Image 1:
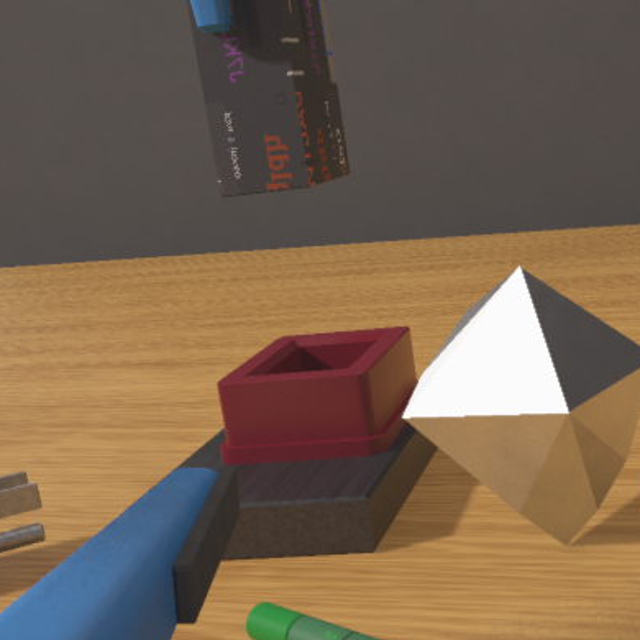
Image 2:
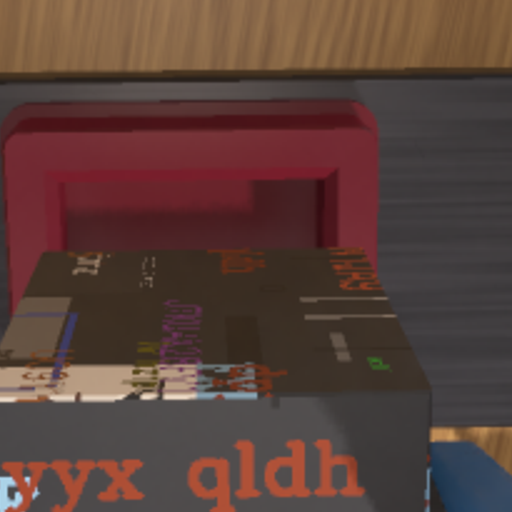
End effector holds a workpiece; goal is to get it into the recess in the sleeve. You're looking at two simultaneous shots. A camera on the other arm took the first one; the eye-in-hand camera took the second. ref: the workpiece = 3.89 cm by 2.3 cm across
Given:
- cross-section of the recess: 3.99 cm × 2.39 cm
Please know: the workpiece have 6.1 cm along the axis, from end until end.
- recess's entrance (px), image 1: (318, 352)
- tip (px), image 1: (289, 185)
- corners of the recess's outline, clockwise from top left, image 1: (253, 374), (297, 340), (378, 333), (342, 367)
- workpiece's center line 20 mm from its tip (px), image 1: (276, 106)
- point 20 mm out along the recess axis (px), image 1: (307, 279)
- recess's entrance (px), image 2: (193, 261)
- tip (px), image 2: (204, 340)
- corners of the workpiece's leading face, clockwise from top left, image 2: (42, 251), (362, 246), (359, 425), (51, 430)
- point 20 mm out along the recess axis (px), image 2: (195, 290)
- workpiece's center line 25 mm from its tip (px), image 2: (205, 399)
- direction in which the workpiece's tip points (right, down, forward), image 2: [-0.04, -0.31, 0.95]
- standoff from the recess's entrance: 45.0 mm
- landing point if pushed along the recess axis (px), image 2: (198, 267)
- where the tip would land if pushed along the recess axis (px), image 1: (315, 353)

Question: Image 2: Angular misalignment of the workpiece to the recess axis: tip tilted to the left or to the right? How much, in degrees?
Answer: 1 degree right

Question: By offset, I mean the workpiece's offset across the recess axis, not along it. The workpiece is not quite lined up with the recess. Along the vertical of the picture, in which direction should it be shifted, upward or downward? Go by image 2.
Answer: Upward

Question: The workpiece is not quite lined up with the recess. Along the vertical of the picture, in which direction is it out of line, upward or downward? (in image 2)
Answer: Downward

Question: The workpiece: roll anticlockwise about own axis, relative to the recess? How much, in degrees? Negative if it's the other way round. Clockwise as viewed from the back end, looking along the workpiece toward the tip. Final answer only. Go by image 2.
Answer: 0
